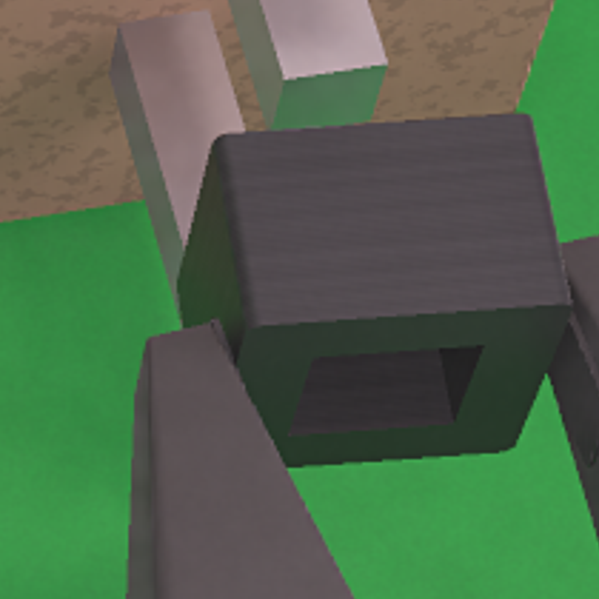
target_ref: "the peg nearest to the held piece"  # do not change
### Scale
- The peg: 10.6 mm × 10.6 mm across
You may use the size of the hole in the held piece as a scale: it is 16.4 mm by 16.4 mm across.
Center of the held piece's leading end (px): [348, 202]
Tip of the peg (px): [328, 100]
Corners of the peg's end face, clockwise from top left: [284, 79], [388, 63], [370, 120], [269, 136]
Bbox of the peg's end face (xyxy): [269, 63, 388, 136]
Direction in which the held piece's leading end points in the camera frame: [-0.08, -0.88, 0.46]
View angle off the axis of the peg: 61 degrees
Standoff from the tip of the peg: 11.9 mm
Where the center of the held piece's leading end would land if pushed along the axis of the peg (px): [317, 101]
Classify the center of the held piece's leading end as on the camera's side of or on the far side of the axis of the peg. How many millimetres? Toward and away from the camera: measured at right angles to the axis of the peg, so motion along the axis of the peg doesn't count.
Camera's side, 0.4 mm
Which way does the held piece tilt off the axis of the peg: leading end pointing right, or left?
Right
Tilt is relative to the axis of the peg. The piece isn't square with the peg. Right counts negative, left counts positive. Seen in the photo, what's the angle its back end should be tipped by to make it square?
-6°
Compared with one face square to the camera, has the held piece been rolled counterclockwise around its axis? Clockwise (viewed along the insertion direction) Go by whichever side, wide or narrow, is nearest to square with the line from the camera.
No
